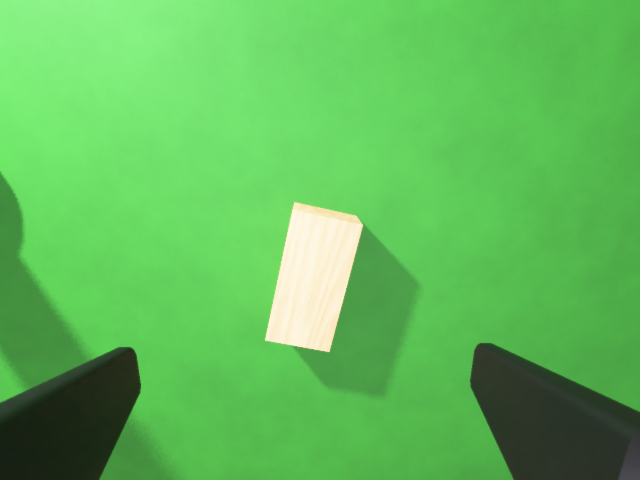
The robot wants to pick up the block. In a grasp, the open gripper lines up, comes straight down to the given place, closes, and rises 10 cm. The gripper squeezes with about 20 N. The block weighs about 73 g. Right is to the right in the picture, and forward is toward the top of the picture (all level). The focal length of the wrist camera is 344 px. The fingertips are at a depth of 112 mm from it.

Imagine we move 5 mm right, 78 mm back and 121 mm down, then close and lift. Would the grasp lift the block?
No

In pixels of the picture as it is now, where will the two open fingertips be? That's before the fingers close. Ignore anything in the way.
(241, 359) and (390, 357)

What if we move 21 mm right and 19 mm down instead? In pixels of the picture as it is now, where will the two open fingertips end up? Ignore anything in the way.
(219, 337) and (502, 334)

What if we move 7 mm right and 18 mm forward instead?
(155, 317) and (501, 314)

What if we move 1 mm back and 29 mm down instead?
(173, 328) and (439, 325)

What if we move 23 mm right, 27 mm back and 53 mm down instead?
(244, 349) and (461, 347)
